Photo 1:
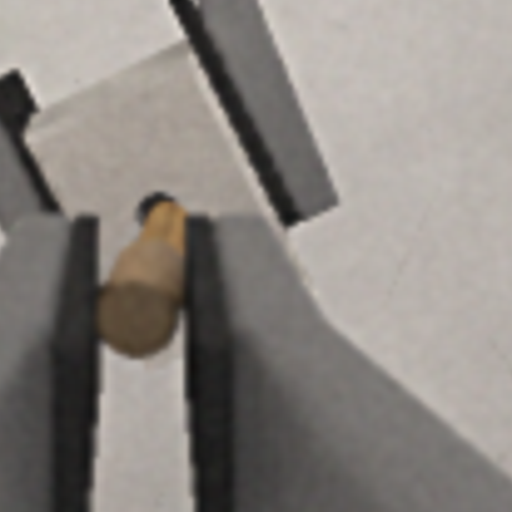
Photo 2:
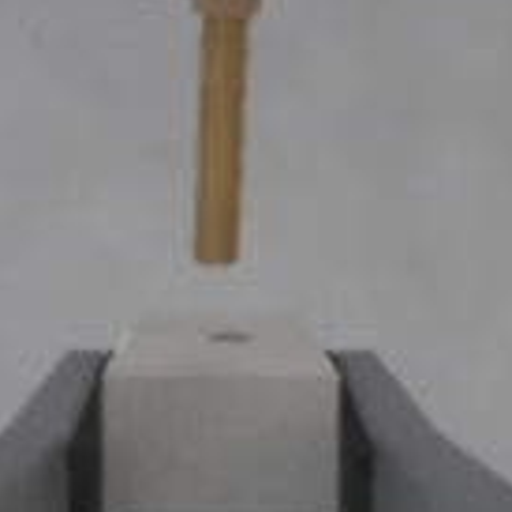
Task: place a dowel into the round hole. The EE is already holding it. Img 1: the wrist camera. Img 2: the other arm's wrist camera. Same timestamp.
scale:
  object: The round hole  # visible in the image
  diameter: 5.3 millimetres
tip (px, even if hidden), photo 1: (169, 222)
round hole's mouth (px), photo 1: (158, 213)
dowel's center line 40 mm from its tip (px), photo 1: (137, 312)
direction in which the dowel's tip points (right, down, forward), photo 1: [0.10, -0.08, 0.99]
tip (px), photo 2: (215, 262)
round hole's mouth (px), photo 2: (229, 337)
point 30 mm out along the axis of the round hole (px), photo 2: (230, 61)
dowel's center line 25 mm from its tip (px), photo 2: (225, 27)
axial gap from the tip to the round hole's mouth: 0.84 cm
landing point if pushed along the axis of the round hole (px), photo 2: (215, 338)
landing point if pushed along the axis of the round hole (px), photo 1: (168, 203)

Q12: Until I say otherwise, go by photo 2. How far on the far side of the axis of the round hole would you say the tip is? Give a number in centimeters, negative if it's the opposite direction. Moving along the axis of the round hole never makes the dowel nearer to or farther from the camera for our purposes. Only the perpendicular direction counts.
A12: -0.06

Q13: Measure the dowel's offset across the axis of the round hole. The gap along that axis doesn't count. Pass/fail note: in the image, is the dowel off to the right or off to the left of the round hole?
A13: Off to the left

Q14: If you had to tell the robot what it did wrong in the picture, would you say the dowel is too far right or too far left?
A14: I'd say it's too far left.

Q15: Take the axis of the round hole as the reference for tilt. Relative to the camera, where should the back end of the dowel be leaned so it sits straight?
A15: Away from the camera

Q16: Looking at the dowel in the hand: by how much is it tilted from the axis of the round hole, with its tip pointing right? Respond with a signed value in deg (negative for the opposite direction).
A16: -2

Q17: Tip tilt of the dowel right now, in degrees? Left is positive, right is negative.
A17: +2°
